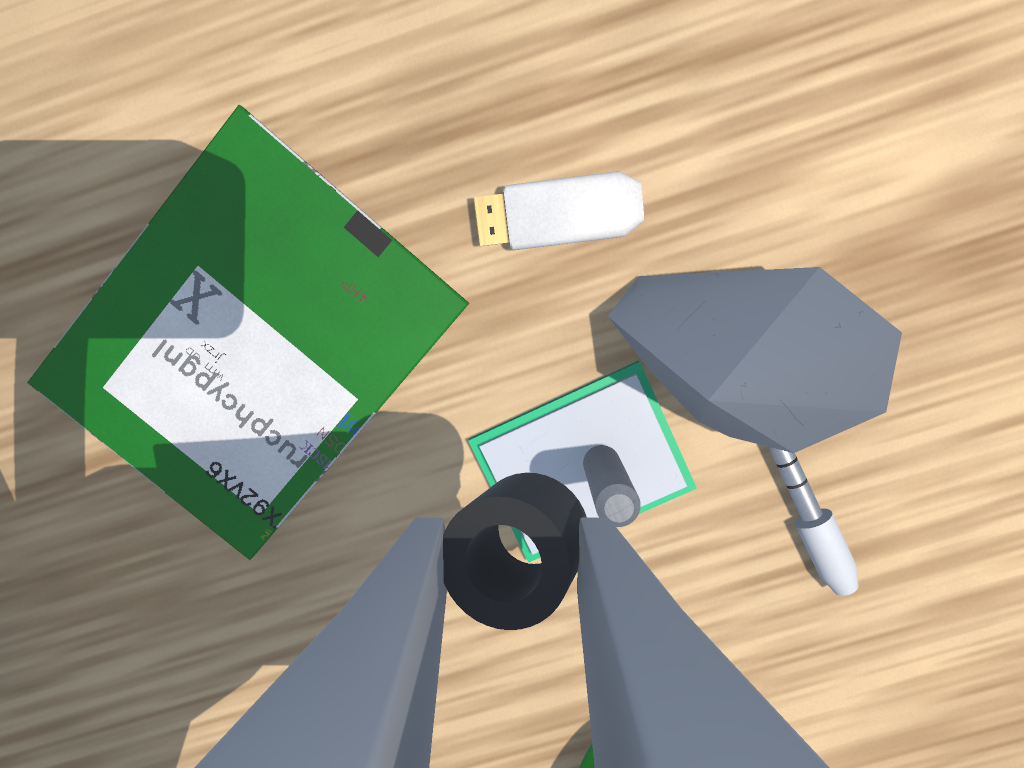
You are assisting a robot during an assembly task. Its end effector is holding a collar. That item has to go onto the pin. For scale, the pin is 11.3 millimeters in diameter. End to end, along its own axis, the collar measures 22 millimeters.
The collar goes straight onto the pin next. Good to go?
Not yet. Swing the collar's tail end 13° right and 7° to the far side, pivoting on its leading end. Move the collar 20 mm right and 9 mm to the far side. Then guide it straight on.

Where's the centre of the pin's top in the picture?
x=619, y=508

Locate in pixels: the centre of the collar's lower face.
x=531, y=530

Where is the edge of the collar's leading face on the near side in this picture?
x=520, y=472

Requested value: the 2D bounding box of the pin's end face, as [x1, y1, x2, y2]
[604, 494, 633, 522]

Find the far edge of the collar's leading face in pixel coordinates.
x=541, y=587

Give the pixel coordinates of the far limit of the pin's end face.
x=621, y=522

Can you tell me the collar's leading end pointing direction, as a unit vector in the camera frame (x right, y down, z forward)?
[0.26, -0.08, 0.96]

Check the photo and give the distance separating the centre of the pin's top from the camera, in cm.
18.2 cm

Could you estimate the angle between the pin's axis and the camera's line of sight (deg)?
20°

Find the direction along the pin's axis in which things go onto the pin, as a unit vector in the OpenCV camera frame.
[0.02, -0.16, 0.99]

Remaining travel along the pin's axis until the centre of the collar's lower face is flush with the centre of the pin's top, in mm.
27 mm

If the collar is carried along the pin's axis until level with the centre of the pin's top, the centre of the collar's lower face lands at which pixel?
x=530, y=491

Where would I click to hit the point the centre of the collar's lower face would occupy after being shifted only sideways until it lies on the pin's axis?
x=635, y=550

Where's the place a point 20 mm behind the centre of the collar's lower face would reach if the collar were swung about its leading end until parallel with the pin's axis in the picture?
x=532, y=569
